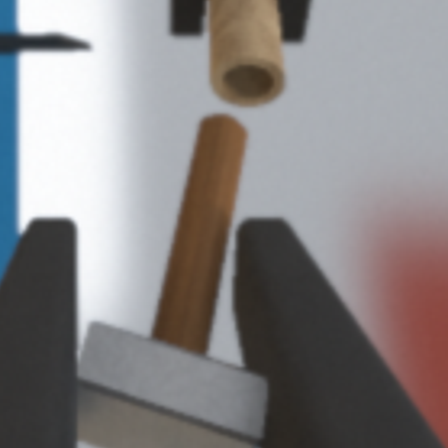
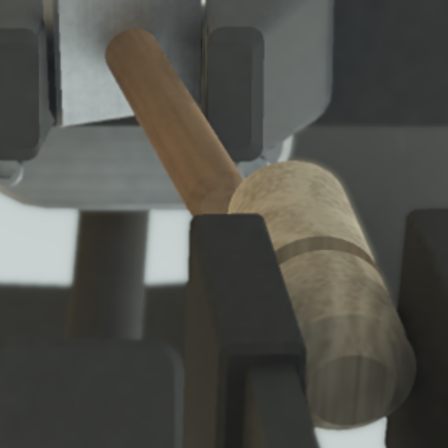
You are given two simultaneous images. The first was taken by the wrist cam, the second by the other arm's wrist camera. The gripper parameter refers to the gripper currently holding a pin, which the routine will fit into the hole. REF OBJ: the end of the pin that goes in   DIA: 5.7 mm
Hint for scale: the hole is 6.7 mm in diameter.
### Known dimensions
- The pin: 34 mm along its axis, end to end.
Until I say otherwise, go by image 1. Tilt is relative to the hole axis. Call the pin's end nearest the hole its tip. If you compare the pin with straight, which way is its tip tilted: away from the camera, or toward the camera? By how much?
Toward the camera, 4.3 degrees
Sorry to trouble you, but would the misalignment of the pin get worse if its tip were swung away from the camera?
No
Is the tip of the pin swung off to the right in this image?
Yes.
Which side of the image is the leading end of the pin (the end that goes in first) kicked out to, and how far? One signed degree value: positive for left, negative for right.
-12.3°
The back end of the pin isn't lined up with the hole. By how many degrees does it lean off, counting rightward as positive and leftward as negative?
-12.3°
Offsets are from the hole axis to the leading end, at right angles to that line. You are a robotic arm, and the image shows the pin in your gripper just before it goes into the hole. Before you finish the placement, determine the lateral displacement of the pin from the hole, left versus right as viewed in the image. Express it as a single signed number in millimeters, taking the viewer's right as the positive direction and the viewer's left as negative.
-3.1 mm
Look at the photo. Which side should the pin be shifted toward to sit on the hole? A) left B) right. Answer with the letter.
B
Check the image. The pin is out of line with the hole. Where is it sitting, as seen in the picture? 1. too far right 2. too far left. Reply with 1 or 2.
2
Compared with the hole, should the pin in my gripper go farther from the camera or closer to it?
It should go farther from the camera.
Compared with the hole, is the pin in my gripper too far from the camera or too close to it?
It's too close to the camera.
